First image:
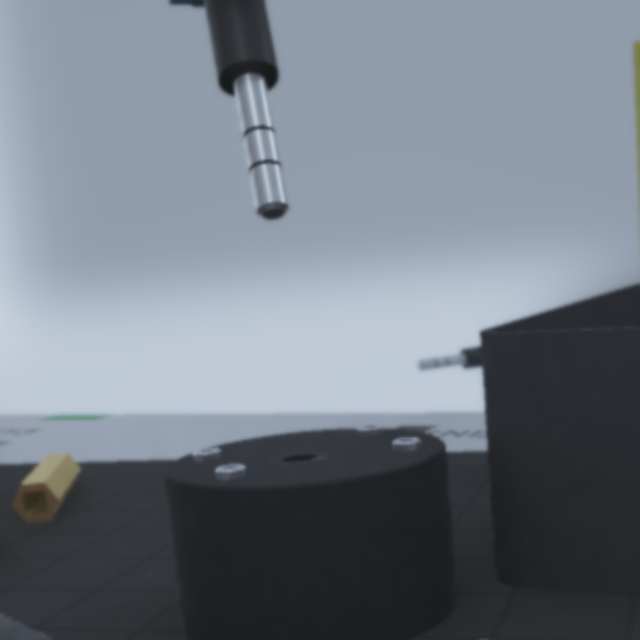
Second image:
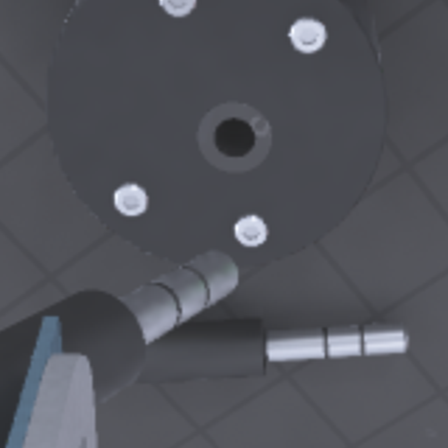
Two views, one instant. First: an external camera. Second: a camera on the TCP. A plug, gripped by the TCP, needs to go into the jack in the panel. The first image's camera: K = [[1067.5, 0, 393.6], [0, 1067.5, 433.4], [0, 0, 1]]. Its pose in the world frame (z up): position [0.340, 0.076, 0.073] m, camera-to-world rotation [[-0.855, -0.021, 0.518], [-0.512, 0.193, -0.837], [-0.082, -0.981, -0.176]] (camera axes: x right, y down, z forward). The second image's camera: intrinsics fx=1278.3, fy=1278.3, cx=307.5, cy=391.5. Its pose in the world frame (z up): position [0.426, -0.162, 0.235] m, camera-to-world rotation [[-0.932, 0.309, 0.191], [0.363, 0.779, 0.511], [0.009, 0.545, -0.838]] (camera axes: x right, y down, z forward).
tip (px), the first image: [273, 214]
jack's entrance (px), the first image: [299, 458]
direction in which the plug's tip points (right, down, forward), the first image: [0.19, 0.94, -0.27]
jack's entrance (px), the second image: [234, 137]
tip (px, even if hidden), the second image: [220, 271]
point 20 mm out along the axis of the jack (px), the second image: [229, 187]
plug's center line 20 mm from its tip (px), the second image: [144, 314]
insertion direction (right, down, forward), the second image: [-0.01, -0.55, 0.84]
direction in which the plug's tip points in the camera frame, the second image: [0.41, -0.35, 0.85]
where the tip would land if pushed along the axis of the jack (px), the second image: [234, 139]
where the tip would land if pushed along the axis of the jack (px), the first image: [298, 458]
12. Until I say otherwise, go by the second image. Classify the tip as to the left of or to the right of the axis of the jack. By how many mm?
0.1 mm left
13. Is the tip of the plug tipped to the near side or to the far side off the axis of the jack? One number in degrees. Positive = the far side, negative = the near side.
+7
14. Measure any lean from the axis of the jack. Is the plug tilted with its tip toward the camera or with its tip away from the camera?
It's tilted 7° with its tip away from the camera.
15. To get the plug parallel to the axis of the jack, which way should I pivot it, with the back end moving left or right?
right
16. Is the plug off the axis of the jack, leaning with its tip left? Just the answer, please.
no
